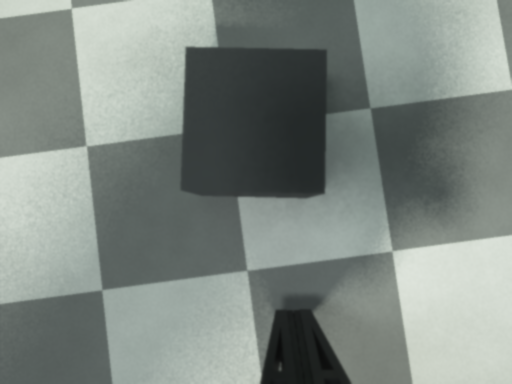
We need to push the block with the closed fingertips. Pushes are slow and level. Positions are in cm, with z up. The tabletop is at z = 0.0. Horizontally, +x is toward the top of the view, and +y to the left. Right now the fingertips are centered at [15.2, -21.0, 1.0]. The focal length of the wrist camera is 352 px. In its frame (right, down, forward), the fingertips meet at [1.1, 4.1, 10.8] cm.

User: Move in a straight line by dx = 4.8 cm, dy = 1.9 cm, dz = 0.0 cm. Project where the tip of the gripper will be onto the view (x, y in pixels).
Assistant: [232, 169]

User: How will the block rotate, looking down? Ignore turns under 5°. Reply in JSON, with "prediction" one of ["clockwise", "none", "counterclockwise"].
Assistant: {"prediction": "clockwise"}

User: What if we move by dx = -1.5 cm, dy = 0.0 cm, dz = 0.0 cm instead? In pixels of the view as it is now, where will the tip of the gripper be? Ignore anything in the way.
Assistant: [293, 375]

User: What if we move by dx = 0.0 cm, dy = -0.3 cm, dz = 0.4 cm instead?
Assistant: [302, 330]
